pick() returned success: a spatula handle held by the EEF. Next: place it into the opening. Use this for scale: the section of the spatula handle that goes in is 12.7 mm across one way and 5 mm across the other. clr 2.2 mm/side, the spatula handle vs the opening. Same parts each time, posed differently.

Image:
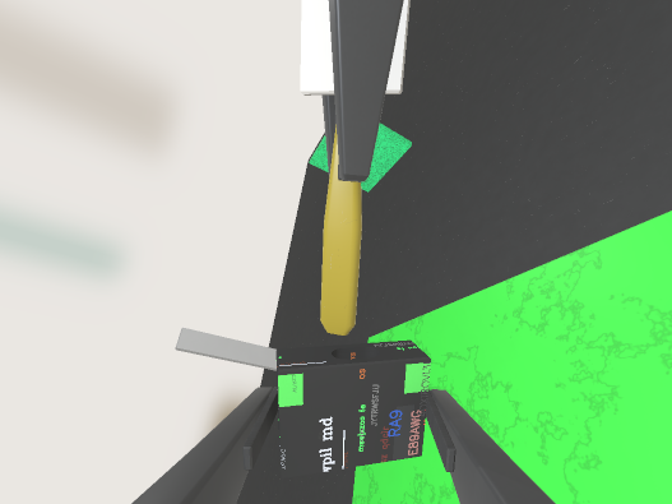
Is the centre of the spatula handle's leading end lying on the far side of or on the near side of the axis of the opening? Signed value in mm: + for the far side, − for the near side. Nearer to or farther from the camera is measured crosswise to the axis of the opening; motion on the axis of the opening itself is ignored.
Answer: +3.3

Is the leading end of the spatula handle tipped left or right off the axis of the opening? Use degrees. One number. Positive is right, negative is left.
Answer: -2

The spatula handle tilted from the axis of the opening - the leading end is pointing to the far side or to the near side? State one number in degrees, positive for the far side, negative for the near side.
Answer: +1
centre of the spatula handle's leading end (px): (337, 332)
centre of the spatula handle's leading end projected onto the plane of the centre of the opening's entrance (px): (336, 348)
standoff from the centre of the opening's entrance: 6.0 mm

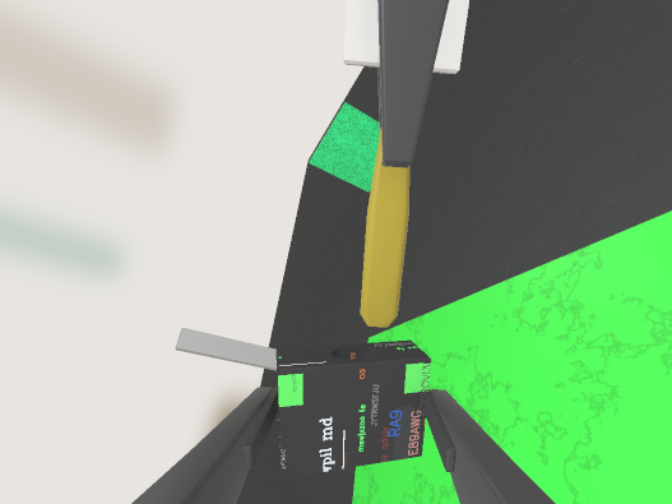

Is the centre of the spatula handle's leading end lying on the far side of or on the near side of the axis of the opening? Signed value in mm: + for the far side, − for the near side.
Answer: +0.7

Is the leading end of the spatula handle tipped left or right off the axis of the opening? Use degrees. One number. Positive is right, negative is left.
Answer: -2

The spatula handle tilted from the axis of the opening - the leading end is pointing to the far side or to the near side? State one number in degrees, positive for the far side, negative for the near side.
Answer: +6
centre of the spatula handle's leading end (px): (377, 325)
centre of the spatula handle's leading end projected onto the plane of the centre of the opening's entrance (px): (376, 352)
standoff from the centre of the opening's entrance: 10.2 mm
